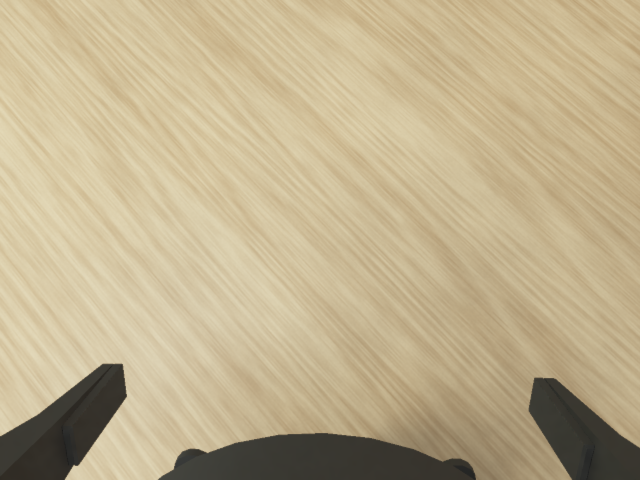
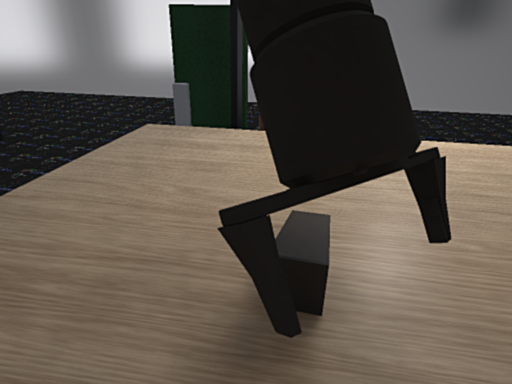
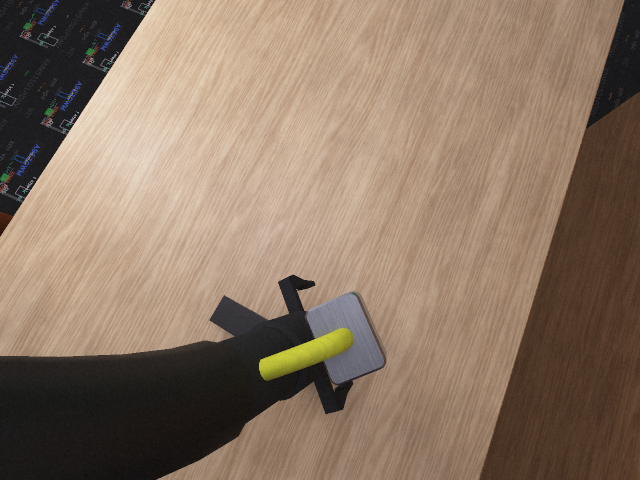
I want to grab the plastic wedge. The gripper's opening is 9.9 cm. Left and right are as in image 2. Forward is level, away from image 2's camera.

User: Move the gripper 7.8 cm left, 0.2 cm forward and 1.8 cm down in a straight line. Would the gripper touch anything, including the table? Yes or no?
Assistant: Yes
